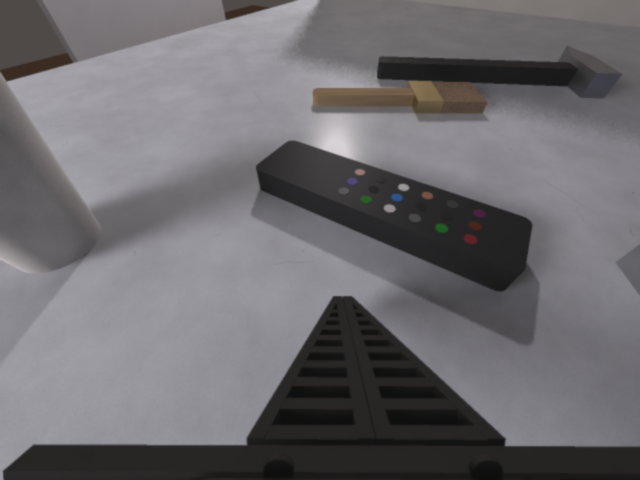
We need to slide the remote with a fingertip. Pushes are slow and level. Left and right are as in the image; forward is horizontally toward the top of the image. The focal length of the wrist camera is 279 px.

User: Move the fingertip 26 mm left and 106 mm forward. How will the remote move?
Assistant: It slides, and turns clockwise by about 10° (seen from above).

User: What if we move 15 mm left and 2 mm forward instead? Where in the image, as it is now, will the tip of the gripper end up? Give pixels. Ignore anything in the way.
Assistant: (311, 305)

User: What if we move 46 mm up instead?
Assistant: (349, 248)

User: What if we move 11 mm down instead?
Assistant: (341, 319)

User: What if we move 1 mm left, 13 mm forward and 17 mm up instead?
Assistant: (339, 265)

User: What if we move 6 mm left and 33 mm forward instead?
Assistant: (328, 253)

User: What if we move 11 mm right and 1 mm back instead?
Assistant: (365, 311)
